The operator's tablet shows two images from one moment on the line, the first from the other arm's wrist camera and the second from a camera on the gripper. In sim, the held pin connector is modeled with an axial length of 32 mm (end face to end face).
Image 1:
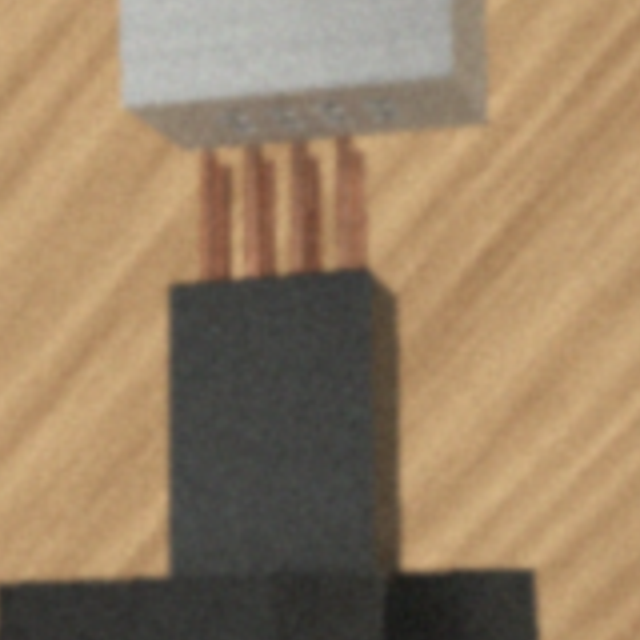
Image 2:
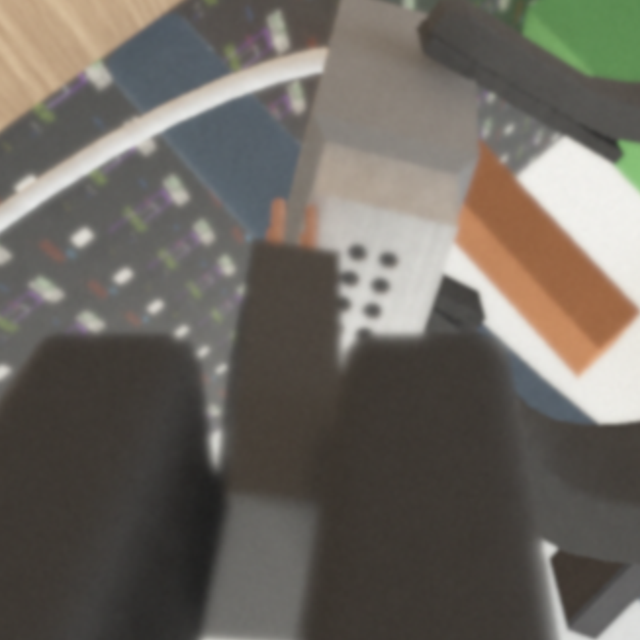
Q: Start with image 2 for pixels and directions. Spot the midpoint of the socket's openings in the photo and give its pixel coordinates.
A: x=360, y=295

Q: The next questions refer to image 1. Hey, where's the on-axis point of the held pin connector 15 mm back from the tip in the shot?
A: x=284, y=425

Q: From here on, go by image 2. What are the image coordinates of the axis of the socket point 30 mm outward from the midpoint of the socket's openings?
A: x=324, y=600

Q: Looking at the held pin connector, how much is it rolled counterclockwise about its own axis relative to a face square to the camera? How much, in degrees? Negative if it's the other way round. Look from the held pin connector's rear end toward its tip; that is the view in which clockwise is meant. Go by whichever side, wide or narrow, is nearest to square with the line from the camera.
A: -7.3

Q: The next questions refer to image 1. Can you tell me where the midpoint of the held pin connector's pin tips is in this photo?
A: x=282, y=153

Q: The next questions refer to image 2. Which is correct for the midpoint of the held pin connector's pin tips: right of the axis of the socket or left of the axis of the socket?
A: left

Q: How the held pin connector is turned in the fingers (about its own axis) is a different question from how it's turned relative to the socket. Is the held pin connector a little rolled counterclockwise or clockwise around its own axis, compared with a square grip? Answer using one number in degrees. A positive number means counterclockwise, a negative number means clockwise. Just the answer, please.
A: -14.9

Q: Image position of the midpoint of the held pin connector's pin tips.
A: x=287, y=247

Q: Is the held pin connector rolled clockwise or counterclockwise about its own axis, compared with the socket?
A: counterclockwise

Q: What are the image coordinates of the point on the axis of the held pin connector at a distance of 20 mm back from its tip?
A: x=276, y=427

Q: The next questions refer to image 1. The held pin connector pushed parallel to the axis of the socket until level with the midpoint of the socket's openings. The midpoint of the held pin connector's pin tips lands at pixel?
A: x=282, y=146

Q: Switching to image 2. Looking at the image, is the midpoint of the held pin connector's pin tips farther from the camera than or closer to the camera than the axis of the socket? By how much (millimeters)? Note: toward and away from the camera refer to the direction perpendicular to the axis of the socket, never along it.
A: 3.6 mm closer

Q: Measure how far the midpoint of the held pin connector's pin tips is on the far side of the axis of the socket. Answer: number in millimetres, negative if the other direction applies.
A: -3.6

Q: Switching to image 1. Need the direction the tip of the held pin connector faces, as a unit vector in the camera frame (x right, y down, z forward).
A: [0.00, -0.99, 0.14]

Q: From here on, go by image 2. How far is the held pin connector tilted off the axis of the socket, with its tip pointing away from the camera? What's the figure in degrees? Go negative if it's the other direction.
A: -0.6

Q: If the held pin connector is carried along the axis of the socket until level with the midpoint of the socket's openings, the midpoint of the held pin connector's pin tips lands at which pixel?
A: x=287, y=245

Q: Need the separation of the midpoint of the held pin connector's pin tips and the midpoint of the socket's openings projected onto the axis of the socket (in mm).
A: 0.3

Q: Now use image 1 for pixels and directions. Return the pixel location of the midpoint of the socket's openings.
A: x=310, y=116

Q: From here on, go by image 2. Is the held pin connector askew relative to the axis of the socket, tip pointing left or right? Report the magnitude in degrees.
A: 5.4° left

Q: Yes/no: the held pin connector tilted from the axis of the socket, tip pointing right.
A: no

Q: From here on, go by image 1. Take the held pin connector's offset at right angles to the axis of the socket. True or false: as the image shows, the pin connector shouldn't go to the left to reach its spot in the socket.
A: True

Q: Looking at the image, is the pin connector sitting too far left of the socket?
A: Yes
